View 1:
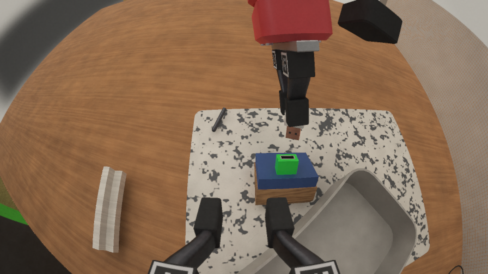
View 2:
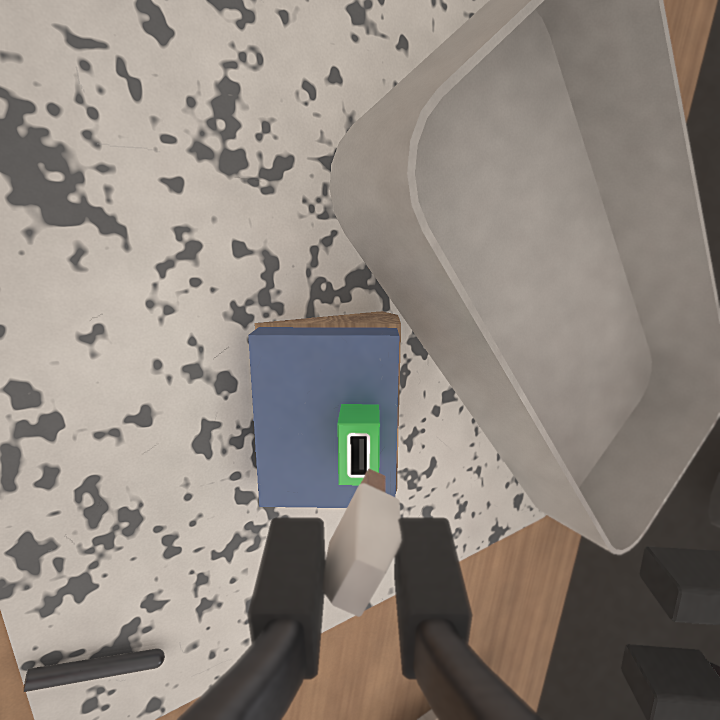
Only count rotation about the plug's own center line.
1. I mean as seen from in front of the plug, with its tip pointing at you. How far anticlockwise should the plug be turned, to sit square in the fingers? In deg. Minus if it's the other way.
-25
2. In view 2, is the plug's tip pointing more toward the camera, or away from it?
away
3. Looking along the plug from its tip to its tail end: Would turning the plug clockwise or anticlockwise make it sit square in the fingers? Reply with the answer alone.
clockwise
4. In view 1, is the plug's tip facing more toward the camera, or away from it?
away
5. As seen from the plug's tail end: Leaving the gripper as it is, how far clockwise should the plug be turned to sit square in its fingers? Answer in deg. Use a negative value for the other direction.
-25
